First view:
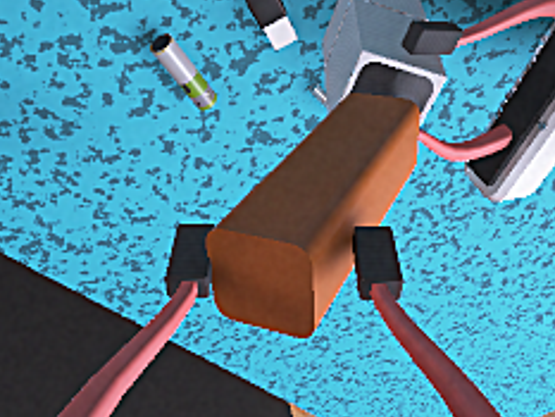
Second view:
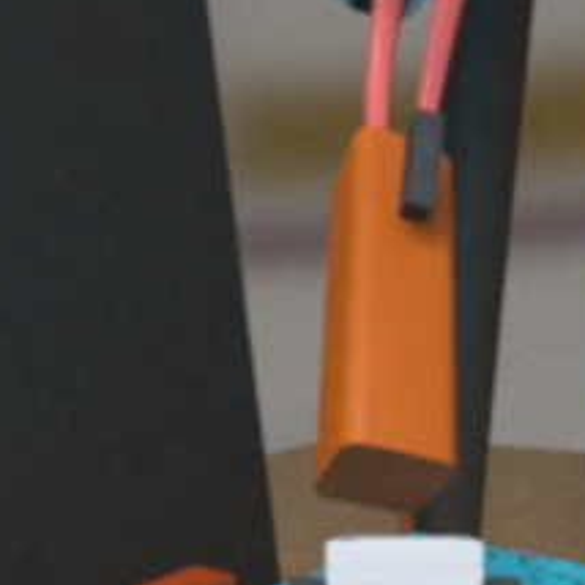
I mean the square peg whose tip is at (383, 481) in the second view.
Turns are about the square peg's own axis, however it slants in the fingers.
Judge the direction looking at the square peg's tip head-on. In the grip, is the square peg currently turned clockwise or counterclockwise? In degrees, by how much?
clockwise, 4°
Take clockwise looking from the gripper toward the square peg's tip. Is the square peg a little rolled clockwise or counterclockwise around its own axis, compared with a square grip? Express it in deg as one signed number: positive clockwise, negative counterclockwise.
-4
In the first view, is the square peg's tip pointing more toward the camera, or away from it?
away
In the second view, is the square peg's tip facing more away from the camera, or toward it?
toward
